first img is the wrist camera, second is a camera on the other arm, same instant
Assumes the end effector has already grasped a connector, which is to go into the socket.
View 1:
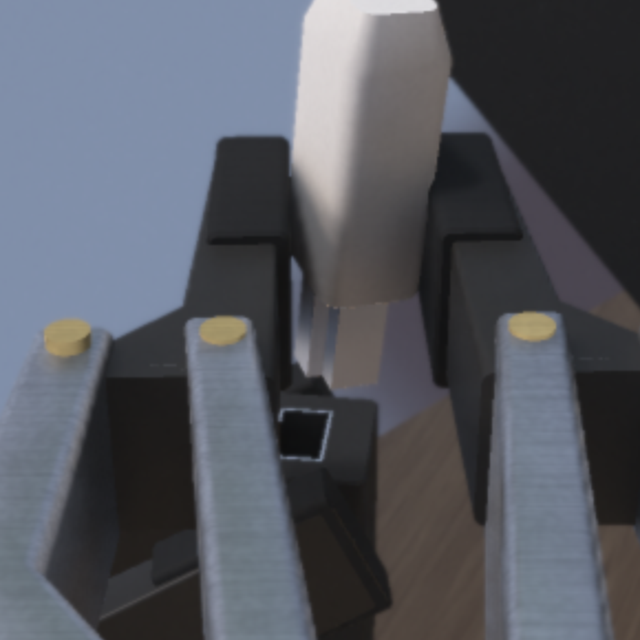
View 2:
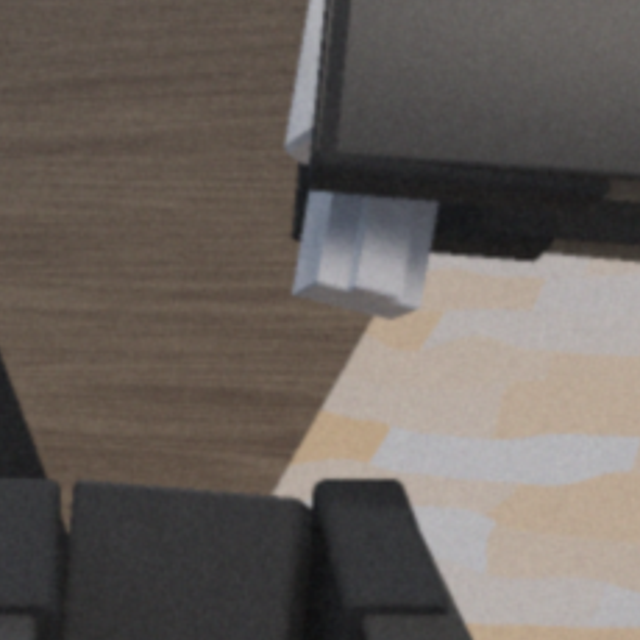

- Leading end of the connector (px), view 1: (338, 362)
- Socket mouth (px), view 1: (301, 434)
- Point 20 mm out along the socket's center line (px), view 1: (299, 319)
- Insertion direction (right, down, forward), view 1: [0.02, 0.88, 0.47]
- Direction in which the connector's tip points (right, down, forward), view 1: [-0.07, 0.84, 0.54]
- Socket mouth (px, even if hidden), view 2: (200, 495)
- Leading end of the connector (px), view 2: (355, 302)
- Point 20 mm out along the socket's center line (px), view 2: (218, 297)
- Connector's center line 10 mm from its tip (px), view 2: (371, 209)
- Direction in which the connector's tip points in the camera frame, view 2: [-0.17, 0.98, -0.07]
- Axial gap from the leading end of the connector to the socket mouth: 21.5 mm
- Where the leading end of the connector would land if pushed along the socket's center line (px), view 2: (335, 510)
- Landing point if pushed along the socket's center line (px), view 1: (338, 490)
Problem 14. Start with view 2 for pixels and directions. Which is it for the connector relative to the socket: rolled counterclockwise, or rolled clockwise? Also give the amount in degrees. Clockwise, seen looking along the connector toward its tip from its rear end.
Counterclockwise, 26.9°
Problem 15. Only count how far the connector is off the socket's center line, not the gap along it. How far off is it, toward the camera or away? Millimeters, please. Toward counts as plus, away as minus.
-5.8 mm
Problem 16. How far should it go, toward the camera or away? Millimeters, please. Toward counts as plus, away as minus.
+5.8 mm
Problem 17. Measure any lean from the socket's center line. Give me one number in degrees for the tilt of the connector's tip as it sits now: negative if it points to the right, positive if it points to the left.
+4.2°
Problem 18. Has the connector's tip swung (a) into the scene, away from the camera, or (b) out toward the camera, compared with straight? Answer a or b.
b
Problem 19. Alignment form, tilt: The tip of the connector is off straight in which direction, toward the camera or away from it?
The tip is off straight by 5.3° toward the camera.
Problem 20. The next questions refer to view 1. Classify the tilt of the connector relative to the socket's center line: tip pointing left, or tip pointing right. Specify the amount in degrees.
Left, 5.2°
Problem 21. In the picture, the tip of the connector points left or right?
left
